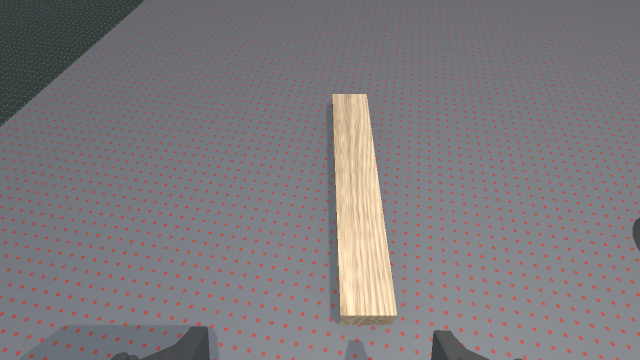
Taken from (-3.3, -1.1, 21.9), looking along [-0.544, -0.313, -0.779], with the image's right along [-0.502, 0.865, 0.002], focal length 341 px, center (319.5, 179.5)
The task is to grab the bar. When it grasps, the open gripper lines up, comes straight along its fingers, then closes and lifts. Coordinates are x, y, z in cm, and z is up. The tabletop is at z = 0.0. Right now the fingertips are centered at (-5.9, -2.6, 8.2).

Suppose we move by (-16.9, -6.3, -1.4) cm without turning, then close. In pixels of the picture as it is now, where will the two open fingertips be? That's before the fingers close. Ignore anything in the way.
(305, 86) and (417, 88)

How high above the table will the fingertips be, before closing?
6.8 cm

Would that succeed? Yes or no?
No

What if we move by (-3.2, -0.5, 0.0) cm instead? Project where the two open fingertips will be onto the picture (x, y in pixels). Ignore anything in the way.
(251, 270) and (444, 272)

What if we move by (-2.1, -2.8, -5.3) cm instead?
(221, 307) and (370, 309)

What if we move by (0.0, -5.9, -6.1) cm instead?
(157, 316) and (302, 318)

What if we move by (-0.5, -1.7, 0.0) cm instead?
(186, 310) and (394, 313)

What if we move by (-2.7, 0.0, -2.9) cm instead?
(262, 308) and (434, 311)
